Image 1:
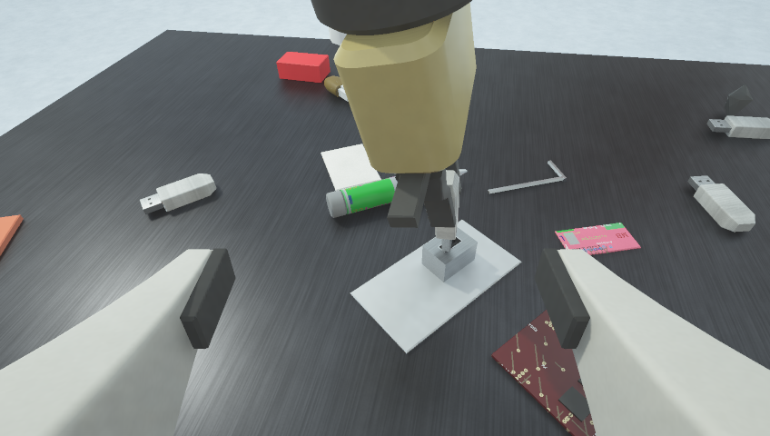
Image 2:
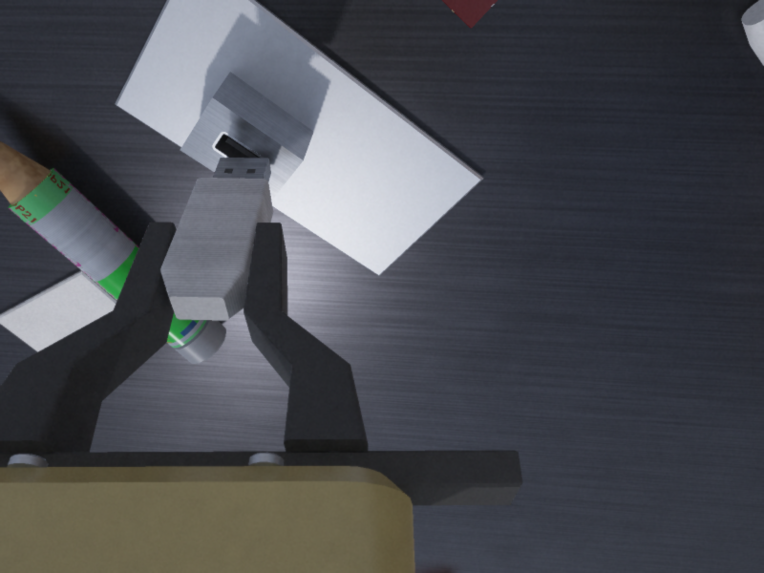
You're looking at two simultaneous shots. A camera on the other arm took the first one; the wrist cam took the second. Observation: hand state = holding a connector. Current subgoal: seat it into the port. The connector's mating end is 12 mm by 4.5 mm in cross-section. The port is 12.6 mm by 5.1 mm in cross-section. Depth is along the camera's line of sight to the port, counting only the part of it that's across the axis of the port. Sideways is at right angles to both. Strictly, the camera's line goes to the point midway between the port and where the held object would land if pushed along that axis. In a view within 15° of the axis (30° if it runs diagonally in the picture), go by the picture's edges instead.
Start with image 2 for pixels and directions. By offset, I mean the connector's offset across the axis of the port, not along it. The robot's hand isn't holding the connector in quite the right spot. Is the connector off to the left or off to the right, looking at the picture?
It's off to the right.
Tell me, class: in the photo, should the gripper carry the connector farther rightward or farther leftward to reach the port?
It should carry it farther leftward.
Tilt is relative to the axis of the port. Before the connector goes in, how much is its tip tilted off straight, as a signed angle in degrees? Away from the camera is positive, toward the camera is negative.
-2.1°
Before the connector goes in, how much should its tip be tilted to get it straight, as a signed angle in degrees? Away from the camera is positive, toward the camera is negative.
+2.1°
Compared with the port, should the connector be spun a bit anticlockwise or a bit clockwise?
clockwise
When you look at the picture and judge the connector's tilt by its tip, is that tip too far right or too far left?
The tip is too far left.
